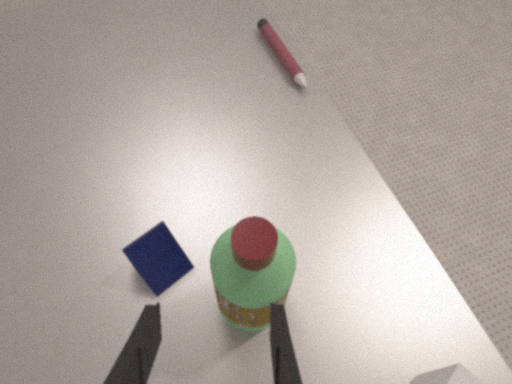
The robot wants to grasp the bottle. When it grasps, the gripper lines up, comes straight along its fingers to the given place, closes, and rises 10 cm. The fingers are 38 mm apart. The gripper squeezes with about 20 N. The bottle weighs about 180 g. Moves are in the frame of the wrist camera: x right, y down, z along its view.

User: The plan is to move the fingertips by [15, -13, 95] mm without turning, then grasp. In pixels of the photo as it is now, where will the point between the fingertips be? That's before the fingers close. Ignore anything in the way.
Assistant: [256, 245]

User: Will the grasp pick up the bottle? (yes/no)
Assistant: yes
